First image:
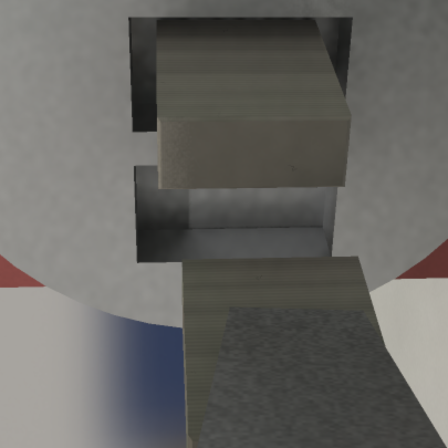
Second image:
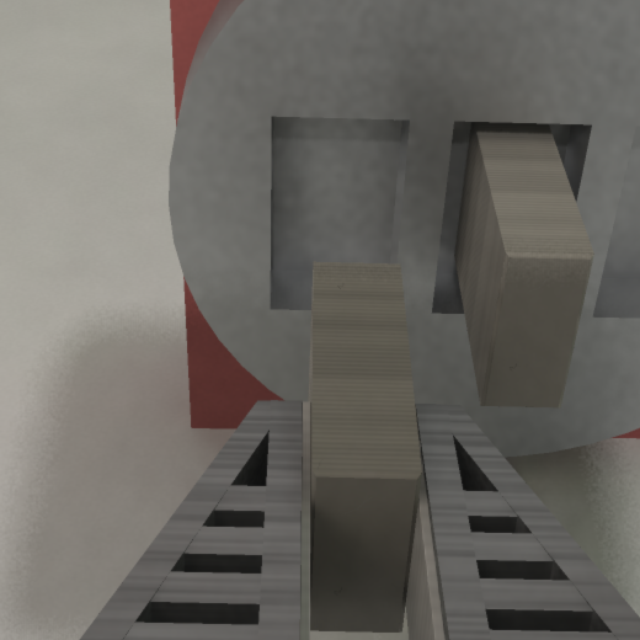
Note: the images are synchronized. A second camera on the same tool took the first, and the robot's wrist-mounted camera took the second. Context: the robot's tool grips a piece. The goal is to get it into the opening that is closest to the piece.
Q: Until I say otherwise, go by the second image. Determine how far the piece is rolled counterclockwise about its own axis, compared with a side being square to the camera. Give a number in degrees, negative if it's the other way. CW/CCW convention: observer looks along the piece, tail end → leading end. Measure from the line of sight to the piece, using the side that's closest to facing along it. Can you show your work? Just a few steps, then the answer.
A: Across its leading end, its midline runs from [314, 338] to [389, 340]
Square to the camera, that would run from [314, 341] to [389, 338]
So it's rolled about 5° clockwise
Answer: -5
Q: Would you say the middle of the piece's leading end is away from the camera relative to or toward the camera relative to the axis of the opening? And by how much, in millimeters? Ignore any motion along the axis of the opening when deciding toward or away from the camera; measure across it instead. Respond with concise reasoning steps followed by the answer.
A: The second image: leading end at [351, 339], opening at [335, 220]
The first image: leading end at [268, 286], opening at [236, 214]
Let g be the gap along the axis, d the offset away from the second image's camera, and s the offset to the right in the second image
s ≈ 1.4 mm
In the second image it looks 13.6 mm out along the axis: 0.55 g + 0.83 d - 0.01 s = 13.6
In the first image it looks 2.9 mm across the axis (right is positive): 1.0 d + 0.06 s = 2.9
Solving: g = 20.5 mm, d = 2.8 mm
Answer: away, 2.8 mm
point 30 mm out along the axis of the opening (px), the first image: [253, 345]
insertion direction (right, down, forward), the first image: [-0.08, -0.52, 0.85]
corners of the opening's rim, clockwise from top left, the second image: [271, 116], [410, 120], [392, 312], [270, 309]
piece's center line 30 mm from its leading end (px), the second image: [359, 548]
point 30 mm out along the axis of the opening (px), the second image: [340, 378]
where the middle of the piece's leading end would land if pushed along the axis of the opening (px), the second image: [347, 238]
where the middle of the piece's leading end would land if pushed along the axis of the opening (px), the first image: [255, 204]
